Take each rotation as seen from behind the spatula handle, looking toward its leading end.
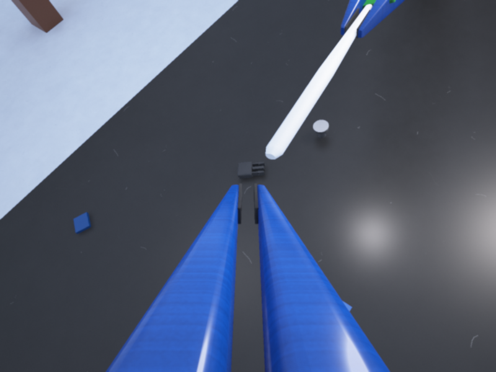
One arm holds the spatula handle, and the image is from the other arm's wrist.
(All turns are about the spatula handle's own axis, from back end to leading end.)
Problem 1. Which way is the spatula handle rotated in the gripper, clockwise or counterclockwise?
clockwise
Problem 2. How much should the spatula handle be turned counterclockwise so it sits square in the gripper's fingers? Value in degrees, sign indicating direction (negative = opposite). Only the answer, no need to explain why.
20.8
